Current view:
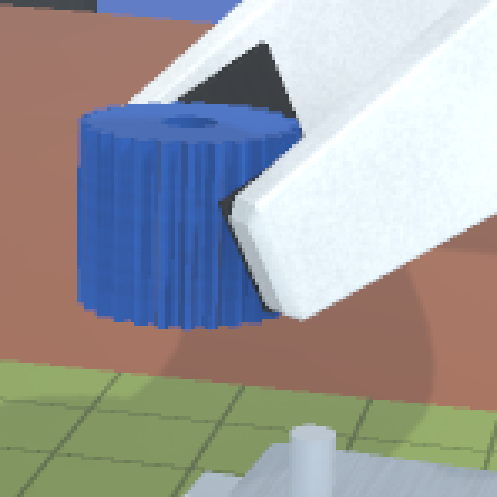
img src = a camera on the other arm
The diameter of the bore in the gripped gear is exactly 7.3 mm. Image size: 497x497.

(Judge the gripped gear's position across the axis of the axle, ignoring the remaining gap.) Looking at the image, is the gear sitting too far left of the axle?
Yes
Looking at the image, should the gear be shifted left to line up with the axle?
No
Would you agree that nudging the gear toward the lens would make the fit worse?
No
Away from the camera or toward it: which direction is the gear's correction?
Toward the camera.
